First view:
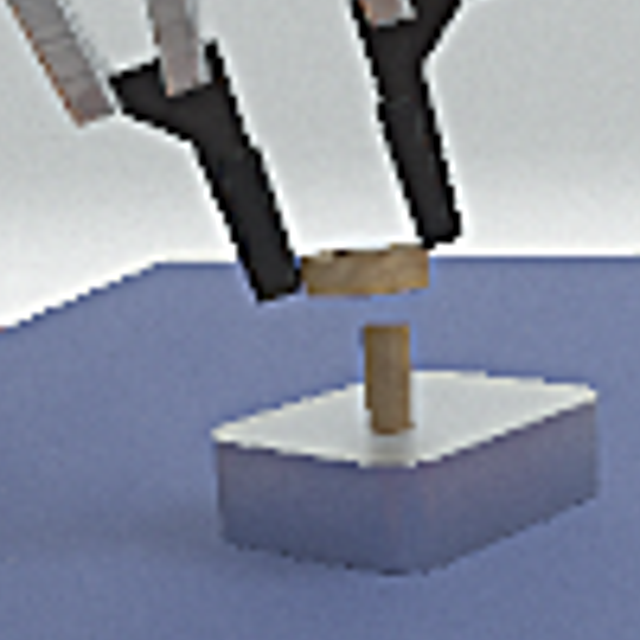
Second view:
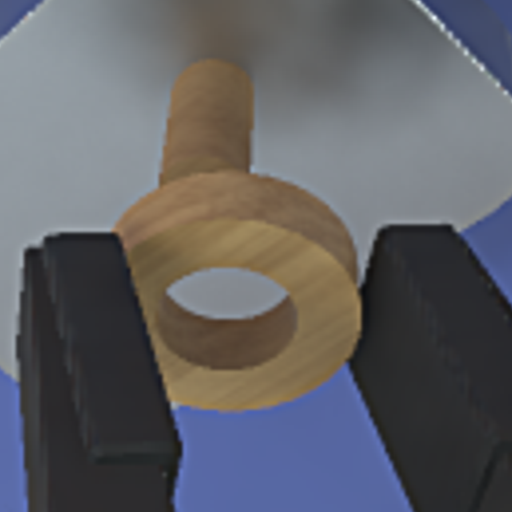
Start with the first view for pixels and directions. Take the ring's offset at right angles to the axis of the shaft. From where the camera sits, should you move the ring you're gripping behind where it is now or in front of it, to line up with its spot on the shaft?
In front

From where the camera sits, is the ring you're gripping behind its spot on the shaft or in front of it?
Behind

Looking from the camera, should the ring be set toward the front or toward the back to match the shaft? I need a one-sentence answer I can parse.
It should be set toward the front.

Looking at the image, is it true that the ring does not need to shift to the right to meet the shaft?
No

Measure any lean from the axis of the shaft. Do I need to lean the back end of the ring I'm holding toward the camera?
Yes.

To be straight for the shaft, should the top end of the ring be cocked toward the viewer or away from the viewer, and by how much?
Toward the viewer, 3.5°
